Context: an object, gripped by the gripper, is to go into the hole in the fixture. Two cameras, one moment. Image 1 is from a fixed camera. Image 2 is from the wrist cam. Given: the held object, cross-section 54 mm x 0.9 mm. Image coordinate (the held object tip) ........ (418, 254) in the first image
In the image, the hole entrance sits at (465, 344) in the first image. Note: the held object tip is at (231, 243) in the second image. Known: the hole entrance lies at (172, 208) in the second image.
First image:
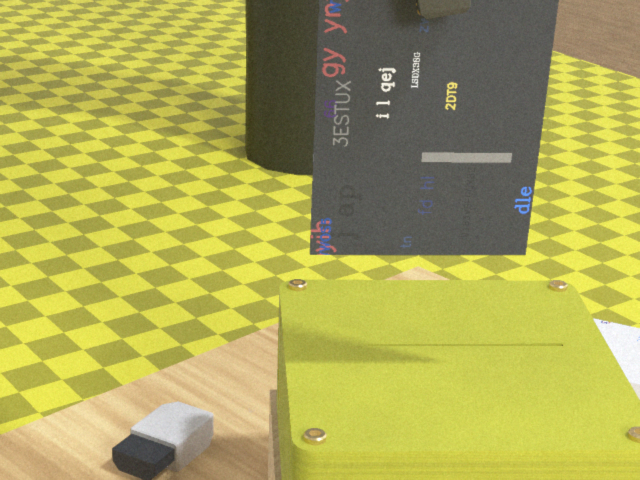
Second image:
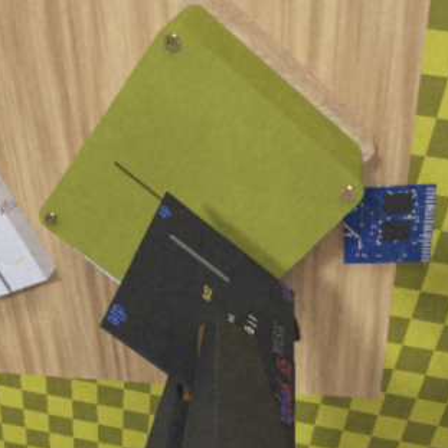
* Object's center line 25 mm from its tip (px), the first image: (425, 163)
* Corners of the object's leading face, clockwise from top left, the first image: (315, 253), (519, 254), (520, 255), (315, 255)
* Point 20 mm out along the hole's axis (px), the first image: (471, 279)
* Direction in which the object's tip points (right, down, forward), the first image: [-0.04, 0.88, 0.48]
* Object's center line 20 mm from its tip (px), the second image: (226, 269)
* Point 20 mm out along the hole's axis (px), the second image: (160, 230)
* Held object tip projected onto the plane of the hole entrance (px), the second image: (245, 198)
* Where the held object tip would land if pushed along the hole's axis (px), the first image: (409, 384)

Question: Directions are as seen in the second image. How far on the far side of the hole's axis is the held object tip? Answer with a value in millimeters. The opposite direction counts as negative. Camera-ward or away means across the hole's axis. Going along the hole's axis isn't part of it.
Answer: -15.3

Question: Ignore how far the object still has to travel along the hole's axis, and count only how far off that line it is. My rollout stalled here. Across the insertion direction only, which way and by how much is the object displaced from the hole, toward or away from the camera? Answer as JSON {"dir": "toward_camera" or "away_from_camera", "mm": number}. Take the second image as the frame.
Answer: {"dir": "toward_camera", "mm": 15.3}

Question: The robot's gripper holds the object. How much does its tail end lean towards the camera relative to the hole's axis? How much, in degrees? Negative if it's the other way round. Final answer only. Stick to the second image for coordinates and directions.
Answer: +5

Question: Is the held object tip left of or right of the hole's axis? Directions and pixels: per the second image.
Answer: Right

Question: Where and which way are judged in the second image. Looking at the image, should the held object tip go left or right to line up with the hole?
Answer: Left
